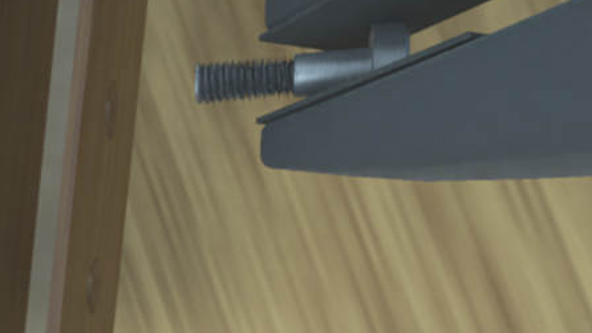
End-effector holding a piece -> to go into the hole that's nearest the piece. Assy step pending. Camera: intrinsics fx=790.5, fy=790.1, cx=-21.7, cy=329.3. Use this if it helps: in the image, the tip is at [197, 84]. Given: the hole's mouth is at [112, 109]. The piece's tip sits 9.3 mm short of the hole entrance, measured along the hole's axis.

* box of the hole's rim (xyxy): [107, 85, 116, 133]
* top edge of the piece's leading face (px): [197, 63]
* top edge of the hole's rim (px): [113, 85]
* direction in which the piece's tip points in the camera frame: [-0.93, -0.03, 0.37]
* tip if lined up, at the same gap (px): [191, 110]
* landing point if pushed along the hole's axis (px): [119, 84]
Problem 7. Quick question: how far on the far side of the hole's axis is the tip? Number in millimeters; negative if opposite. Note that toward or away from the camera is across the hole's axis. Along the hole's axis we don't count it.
+3.8
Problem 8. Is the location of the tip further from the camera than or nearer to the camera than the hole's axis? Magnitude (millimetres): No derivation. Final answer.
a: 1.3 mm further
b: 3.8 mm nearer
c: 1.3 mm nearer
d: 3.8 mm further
d
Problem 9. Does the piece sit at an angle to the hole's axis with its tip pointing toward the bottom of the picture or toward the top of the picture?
down
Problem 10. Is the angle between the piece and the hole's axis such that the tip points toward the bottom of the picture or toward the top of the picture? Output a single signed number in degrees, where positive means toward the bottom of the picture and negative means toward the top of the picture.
+5
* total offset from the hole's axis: 4.8 mm
